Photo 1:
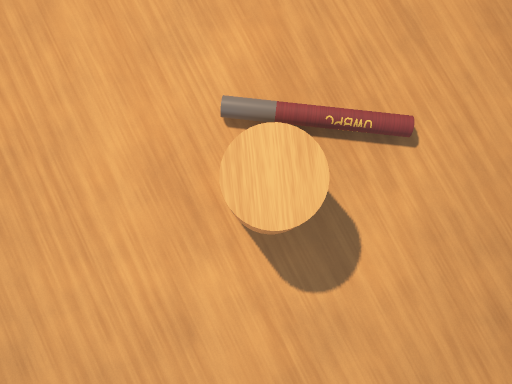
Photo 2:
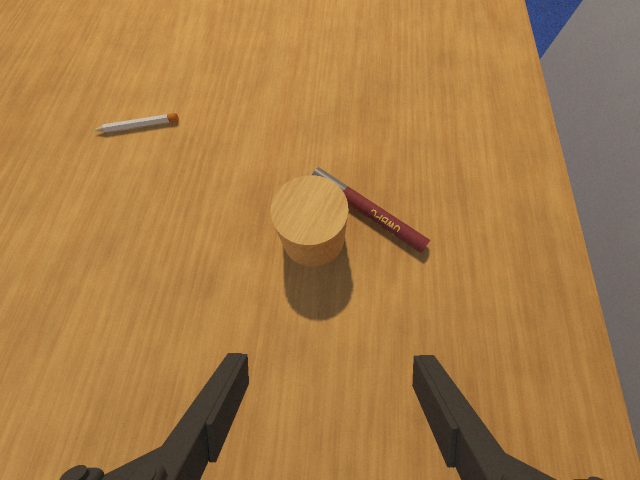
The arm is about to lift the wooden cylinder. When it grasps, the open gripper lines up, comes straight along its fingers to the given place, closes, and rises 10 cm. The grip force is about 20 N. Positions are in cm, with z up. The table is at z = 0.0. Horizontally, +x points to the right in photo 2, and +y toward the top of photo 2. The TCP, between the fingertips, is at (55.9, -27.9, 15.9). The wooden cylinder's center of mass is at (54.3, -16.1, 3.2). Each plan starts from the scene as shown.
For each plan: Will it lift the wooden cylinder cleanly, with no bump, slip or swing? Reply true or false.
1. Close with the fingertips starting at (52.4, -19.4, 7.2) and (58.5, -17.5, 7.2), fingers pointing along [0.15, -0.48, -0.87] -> false
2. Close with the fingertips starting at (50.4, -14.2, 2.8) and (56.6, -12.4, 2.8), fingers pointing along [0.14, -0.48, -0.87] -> false
